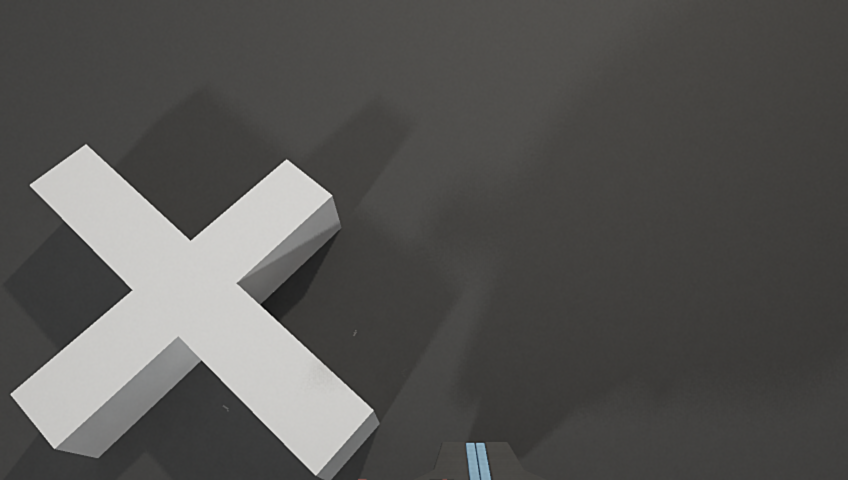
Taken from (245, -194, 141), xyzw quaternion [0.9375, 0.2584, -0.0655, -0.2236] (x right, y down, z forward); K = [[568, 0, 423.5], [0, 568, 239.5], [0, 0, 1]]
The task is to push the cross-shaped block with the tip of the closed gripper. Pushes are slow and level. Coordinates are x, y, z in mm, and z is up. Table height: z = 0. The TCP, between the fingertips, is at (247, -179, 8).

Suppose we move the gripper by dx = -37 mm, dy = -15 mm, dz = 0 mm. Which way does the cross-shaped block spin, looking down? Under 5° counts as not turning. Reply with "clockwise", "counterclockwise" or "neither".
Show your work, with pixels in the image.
The push goes from (474, 468) to (295, 436).
In the image, it goes mostly left.
The center of mass is at (197, 299).
The push's line passes below the center of mass.
Pushing left, below the center of mass, turns it clockwise.
Answer: clockwise

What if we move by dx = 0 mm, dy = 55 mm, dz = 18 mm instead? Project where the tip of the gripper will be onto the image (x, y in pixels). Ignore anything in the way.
(597, 235)

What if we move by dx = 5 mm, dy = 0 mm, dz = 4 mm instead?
(496, 479)
